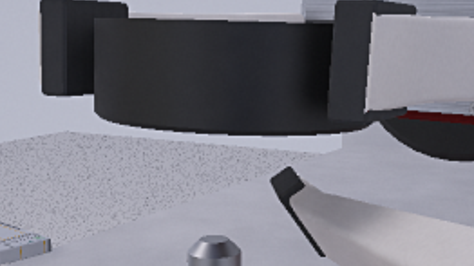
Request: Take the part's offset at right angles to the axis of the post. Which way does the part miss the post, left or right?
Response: right
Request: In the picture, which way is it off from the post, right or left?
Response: right
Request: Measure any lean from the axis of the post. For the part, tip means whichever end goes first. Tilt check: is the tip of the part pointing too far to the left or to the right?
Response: left
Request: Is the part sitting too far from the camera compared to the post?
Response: Yes
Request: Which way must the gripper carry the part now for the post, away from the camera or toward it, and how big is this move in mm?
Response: Toward the camera, 7.9 mm.
